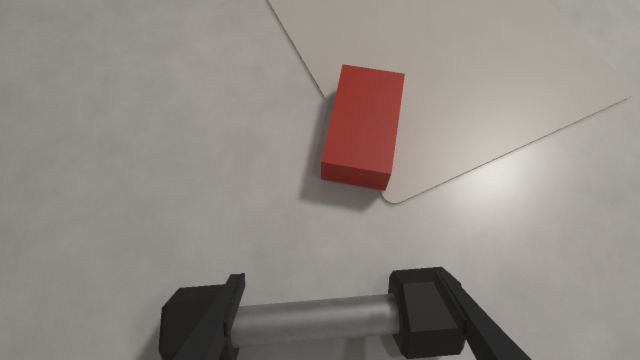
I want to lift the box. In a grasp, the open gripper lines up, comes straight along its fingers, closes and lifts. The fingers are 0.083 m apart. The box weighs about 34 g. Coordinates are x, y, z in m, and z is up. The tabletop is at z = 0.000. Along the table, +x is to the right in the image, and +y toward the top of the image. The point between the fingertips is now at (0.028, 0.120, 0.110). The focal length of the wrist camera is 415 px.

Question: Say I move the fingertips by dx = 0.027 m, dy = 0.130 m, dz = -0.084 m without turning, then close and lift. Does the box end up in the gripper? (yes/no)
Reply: yes

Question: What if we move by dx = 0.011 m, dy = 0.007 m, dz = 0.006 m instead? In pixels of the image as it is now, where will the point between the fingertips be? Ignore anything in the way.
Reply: (366, 258)

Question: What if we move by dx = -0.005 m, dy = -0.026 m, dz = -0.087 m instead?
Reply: (325, 352)

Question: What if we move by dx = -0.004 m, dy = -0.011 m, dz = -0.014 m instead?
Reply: (329, 308)

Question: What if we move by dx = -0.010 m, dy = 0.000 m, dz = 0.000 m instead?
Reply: (317, 278)
